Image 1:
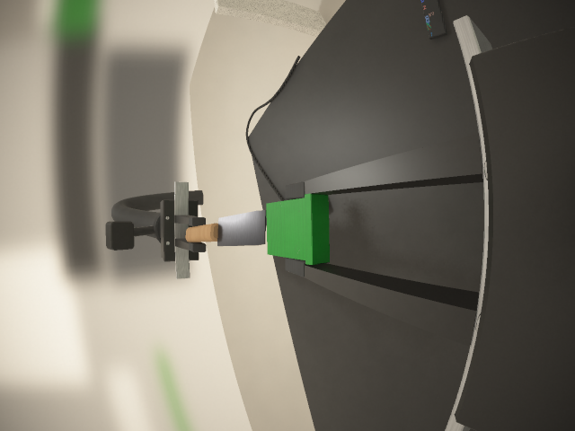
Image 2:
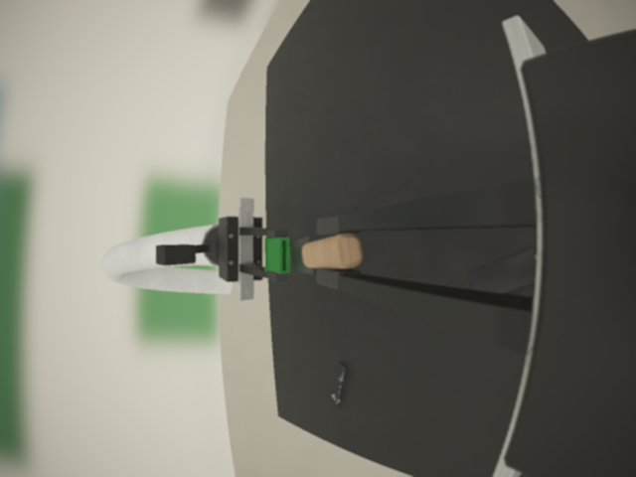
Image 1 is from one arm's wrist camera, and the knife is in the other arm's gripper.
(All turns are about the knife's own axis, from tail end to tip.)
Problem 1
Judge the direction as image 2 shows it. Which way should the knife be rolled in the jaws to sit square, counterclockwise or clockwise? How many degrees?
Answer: Clockwise, 6.8°

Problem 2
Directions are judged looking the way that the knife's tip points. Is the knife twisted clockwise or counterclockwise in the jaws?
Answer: Counterclockwise

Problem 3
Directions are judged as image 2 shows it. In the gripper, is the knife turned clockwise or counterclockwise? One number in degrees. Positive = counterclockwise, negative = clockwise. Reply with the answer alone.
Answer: 6.8
